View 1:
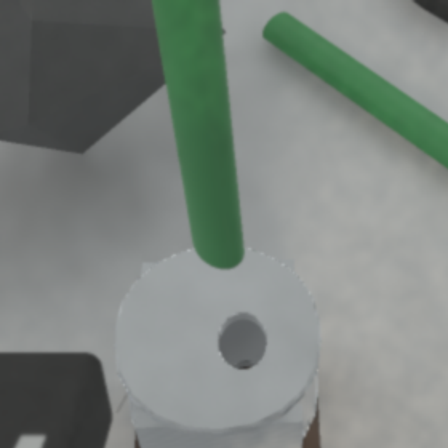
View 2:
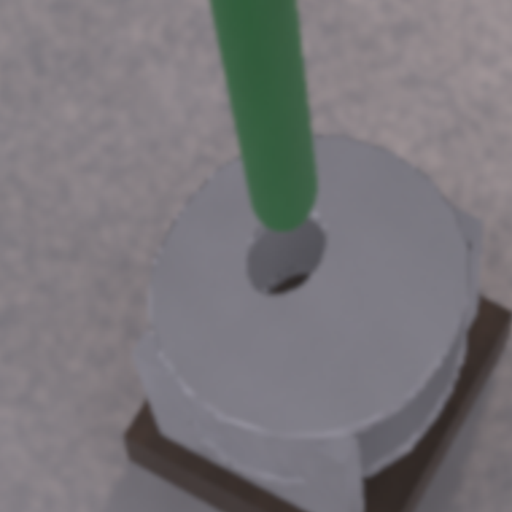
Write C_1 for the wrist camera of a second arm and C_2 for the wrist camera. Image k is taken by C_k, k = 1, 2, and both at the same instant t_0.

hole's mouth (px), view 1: (242, 340)
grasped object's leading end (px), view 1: (218, 245)
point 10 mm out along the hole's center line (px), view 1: (240, 303)
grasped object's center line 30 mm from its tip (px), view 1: (194, 65)
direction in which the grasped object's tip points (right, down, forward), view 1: [-0.03, 0.54, 0.84]
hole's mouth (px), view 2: (285, 250)
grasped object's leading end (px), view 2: (283, 186)
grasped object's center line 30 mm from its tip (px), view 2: (258, 29)
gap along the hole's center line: 20.9 mm
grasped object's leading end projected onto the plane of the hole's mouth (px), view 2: (296, 278)
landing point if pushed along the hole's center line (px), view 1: (226, 329)

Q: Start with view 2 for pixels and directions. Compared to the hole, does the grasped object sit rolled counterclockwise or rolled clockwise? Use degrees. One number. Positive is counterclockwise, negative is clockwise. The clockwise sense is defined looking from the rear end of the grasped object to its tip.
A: +28

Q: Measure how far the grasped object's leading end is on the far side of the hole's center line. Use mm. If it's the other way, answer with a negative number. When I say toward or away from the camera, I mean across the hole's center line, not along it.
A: -3.2

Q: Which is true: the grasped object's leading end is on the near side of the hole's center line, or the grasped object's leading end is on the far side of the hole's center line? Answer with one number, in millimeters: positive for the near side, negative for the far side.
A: +3.2

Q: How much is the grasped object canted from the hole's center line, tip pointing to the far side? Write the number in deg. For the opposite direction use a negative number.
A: +3

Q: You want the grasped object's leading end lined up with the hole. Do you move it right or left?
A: left

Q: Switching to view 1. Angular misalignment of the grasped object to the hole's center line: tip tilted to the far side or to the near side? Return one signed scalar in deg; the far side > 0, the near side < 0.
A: -3

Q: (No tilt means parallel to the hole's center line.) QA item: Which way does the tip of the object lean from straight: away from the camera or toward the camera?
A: The tip leans 3° toward the camera.

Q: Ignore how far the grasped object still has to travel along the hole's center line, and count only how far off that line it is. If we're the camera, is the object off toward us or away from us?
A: away from us

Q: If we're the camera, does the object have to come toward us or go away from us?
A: toward us
